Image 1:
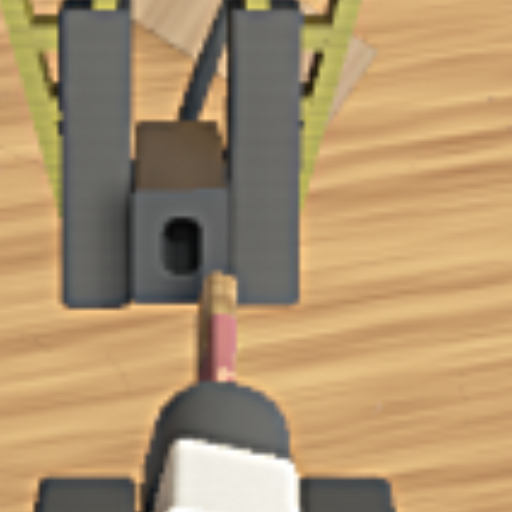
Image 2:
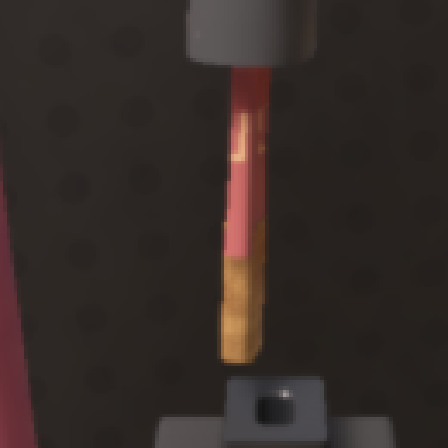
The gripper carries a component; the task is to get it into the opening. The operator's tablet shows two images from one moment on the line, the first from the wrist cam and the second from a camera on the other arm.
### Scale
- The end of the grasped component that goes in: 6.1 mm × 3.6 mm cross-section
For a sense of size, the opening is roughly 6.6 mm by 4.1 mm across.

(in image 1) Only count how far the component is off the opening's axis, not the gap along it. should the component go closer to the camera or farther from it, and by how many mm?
closer to the camera, 4.5 mm
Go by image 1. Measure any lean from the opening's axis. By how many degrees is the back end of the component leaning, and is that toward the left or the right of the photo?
2.6°, toward the left.
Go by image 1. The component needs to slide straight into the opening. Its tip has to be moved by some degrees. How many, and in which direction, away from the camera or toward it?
5.3 degrees, away from the camera.
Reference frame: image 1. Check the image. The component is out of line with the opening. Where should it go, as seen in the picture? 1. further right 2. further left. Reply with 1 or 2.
2
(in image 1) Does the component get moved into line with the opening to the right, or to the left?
left
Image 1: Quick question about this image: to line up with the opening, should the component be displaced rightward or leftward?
It should be displaced leftward.
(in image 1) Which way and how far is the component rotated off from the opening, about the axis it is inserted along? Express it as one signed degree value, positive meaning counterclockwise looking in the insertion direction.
-12.9°
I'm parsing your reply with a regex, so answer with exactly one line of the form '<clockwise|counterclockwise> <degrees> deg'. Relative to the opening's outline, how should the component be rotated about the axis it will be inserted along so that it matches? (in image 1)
counterclockwise 12.9 deg
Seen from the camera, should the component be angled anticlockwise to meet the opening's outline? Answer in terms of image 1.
Yes
